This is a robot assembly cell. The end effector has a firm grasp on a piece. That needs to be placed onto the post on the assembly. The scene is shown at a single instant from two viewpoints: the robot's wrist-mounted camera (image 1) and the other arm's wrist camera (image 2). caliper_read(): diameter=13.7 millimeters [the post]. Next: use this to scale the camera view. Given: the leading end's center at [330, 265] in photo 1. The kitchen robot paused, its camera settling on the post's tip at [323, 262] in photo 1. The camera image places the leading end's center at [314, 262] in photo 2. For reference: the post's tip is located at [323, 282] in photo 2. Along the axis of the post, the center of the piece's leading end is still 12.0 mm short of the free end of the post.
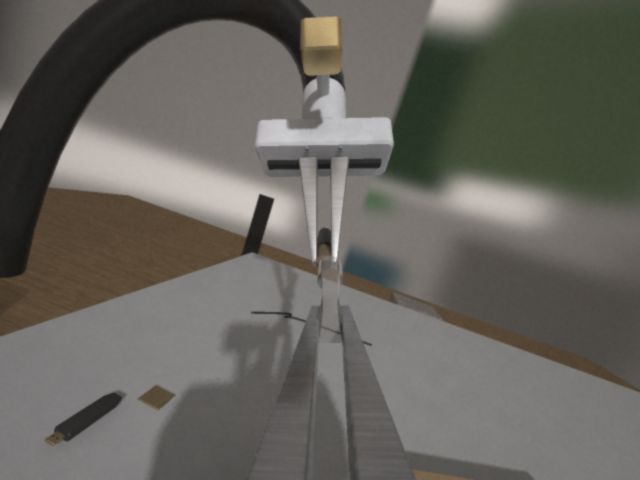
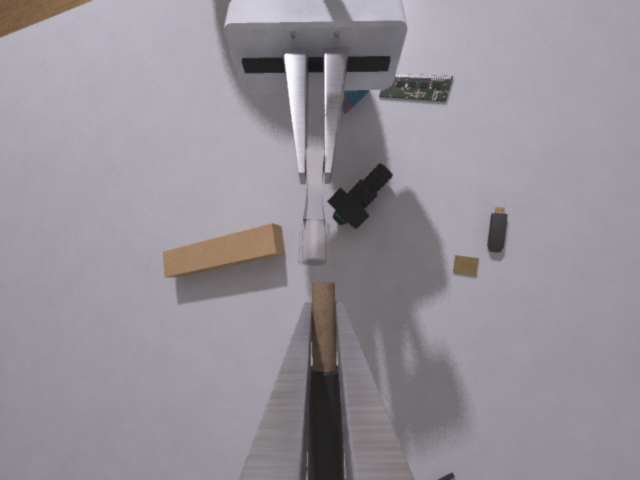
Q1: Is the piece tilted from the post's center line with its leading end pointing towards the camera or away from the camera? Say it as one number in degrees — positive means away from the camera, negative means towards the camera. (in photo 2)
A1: -10
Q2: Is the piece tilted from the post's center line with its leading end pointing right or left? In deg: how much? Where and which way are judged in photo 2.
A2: 1° left
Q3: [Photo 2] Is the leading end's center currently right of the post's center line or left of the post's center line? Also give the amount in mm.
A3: 5 mm left
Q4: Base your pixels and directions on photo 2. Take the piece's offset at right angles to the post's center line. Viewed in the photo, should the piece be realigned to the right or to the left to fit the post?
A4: Right
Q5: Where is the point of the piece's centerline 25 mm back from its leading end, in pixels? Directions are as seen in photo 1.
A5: [330, 281]
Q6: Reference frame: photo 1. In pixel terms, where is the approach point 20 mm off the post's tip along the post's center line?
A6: [323, 269]
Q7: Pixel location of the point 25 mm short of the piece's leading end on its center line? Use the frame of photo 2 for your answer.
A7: [314, 224]
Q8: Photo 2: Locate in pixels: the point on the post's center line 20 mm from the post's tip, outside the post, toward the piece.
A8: [322, 249]
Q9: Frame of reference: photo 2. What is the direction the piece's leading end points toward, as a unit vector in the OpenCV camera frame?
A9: [0.00, 0.94, -0.35]
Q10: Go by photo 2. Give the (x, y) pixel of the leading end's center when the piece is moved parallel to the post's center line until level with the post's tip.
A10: [314, 282]
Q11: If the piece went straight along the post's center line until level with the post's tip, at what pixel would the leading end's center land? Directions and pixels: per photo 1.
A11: [329, 261]
